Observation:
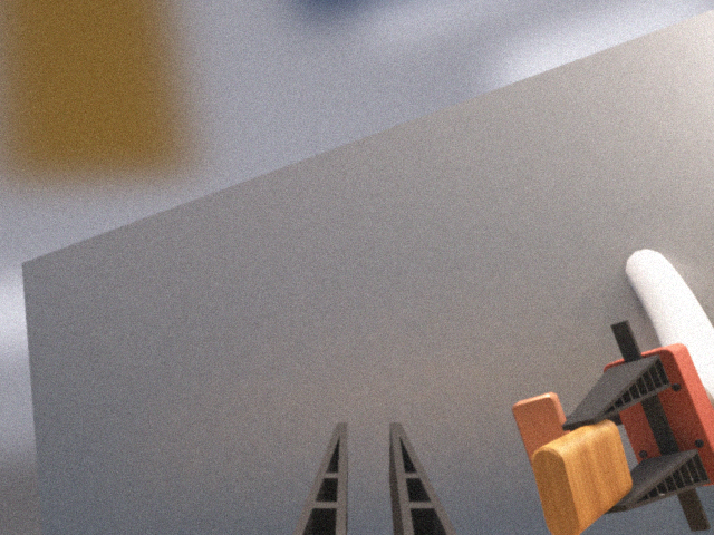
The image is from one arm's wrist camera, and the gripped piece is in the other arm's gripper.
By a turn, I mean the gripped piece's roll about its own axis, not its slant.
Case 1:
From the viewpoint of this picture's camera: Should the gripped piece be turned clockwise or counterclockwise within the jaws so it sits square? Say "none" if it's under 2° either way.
Counterclockwise
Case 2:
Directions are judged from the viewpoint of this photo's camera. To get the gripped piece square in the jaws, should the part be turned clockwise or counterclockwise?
Counterclockwise
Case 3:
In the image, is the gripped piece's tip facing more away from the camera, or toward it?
Toward
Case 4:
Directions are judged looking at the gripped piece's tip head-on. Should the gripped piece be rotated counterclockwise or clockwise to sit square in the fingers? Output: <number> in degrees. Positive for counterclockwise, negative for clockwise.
6
